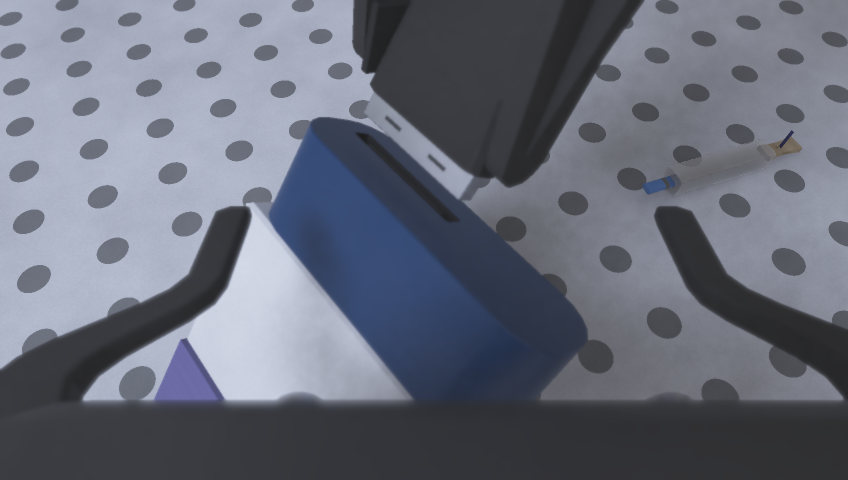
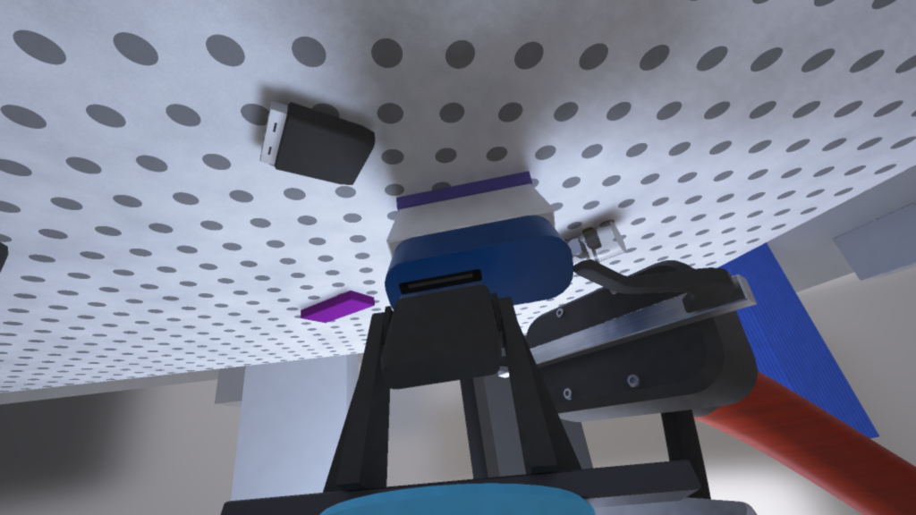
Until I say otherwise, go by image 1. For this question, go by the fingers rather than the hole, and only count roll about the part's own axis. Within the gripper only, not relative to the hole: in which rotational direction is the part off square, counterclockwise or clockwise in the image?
Counterclockwise
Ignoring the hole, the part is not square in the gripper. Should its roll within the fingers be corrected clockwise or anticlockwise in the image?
Clockwise
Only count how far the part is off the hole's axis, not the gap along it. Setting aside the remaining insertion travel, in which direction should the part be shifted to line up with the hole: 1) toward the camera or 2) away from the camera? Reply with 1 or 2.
2
